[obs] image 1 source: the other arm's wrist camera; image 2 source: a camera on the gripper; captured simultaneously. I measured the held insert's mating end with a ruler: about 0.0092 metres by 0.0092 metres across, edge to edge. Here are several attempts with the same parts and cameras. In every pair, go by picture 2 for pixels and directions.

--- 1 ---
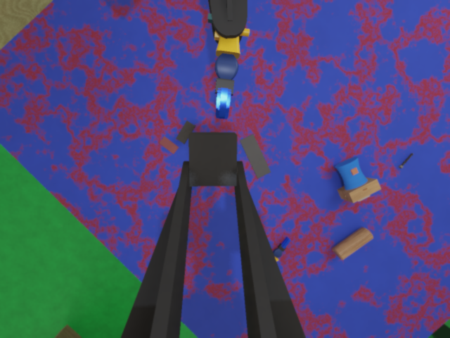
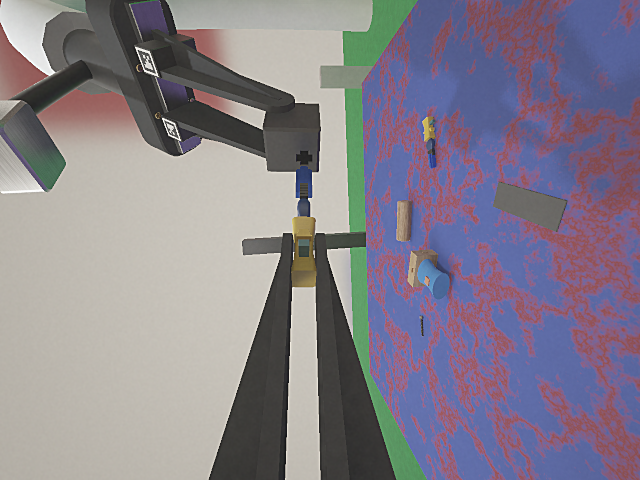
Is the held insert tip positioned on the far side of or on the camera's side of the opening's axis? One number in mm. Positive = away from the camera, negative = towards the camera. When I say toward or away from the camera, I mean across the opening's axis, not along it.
2.7
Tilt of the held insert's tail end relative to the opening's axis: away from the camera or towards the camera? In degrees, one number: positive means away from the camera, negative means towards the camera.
5
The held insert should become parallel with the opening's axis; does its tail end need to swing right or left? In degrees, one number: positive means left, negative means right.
0
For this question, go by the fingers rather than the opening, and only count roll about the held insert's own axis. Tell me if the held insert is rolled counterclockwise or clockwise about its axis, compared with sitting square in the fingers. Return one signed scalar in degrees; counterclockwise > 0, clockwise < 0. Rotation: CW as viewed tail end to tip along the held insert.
0

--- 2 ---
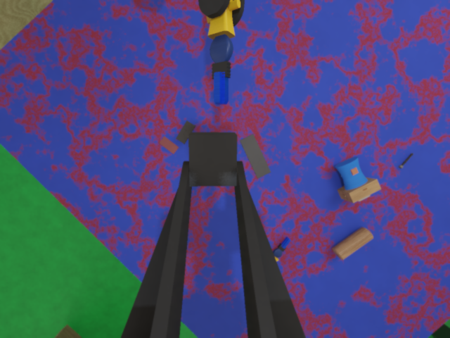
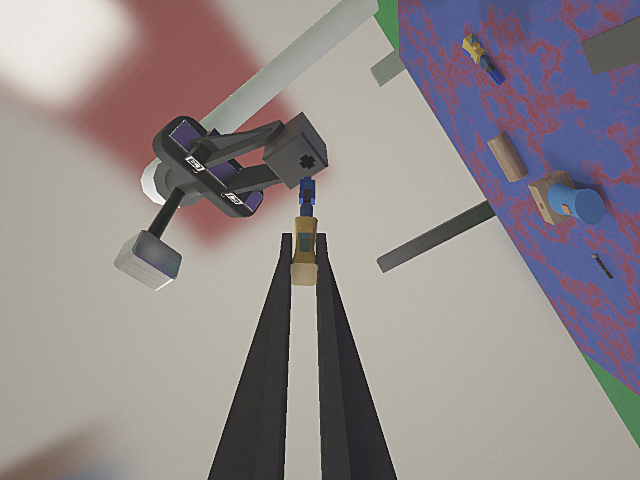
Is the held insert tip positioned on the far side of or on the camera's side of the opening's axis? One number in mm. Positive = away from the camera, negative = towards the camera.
2.7
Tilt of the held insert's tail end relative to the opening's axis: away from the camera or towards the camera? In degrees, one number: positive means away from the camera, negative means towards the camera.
1
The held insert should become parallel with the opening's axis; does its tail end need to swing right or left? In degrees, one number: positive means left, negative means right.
-2
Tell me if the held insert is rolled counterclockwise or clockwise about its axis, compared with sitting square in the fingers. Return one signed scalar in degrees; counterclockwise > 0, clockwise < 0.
-1
